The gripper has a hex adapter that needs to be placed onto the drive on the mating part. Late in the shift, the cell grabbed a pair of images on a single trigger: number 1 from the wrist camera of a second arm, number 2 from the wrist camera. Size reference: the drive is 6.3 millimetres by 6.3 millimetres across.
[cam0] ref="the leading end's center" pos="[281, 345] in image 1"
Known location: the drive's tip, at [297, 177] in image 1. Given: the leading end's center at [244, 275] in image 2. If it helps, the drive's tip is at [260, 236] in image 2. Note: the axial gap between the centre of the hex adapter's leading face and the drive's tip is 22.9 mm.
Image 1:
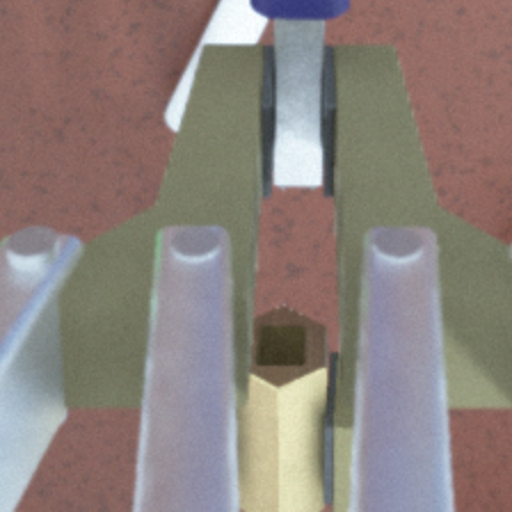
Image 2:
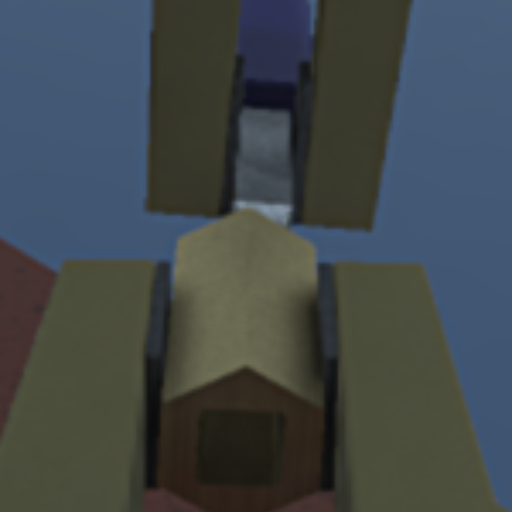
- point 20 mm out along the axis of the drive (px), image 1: [296, 288]
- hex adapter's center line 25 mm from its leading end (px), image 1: [282, 470]
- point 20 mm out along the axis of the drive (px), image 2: [258, 332]
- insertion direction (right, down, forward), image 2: [-0.03, -0.29, 0.96]
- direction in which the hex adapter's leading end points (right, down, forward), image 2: [-0.04, -0.29, 0.96]
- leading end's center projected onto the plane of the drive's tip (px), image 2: [248, 172]
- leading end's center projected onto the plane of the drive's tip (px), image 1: [281, 216]
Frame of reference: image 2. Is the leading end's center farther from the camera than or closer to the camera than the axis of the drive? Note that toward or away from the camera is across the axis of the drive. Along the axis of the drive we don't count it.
closer
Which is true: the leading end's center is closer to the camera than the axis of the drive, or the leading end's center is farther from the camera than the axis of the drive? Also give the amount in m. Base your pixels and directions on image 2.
closer, 0.007 m
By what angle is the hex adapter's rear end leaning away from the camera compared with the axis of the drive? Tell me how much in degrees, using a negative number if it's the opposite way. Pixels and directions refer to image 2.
0
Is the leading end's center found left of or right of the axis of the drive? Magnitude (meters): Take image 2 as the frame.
left, 0.002 m
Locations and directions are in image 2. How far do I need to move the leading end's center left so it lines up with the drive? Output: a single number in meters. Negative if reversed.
-0.002
